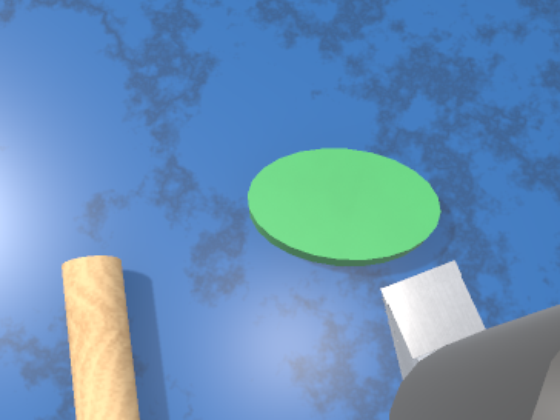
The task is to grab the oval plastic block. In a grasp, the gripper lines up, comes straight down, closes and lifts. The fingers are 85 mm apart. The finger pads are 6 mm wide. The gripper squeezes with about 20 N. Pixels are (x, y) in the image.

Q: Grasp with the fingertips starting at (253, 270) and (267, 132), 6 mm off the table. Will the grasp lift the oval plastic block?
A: No
